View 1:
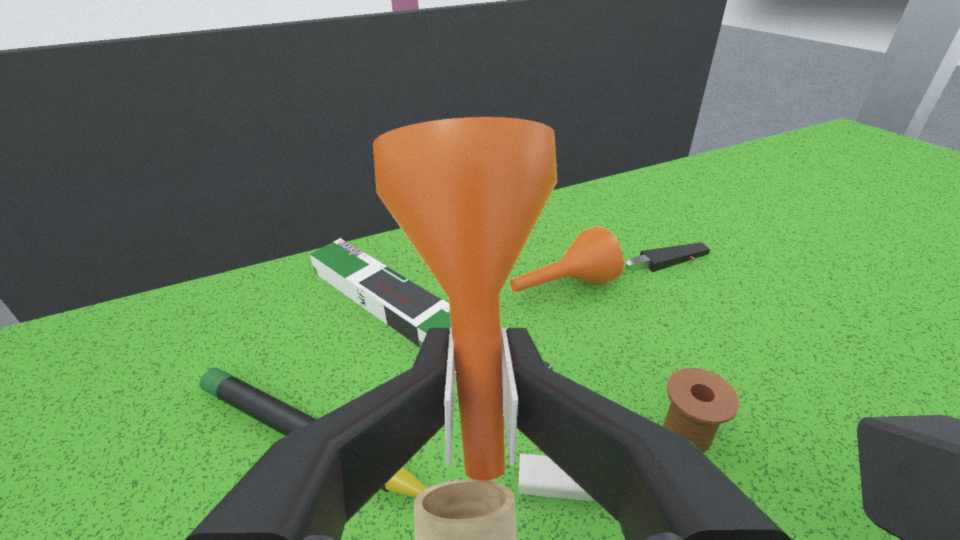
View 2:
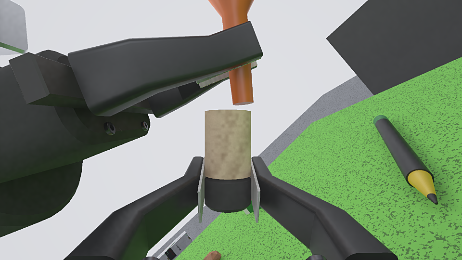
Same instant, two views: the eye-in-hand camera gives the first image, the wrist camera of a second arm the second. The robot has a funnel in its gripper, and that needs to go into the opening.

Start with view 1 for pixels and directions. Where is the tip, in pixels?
(485, 470)
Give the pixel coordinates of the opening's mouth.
(464, 499)
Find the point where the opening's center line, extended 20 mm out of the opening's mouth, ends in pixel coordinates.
(459, 401)
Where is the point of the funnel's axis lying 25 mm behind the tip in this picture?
(478, 359)
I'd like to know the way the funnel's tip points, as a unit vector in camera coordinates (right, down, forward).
[0.06, 1.00, 0.03]
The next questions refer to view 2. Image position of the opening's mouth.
(227, 111)
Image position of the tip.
(243, 103)
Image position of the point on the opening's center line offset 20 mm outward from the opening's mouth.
(227, 67)
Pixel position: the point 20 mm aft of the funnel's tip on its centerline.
(238, 58)
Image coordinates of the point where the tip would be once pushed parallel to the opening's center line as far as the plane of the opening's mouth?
(243, 110)
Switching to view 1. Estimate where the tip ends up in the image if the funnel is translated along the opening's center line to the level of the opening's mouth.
(485, 484)
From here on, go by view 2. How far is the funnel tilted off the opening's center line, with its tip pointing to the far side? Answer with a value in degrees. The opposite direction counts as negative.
-1
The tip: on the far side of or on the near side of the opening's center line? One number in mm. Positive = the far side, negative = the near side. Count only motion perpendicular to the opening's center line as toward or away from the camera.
-4.6
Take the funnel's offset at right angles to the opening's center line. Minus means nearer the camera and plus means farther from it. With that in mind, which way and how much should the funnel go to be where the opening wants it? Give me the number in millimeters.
+4.6 mm
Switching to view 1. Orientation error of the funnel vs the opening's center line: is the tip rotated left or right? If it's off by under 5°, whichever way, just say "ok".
ok
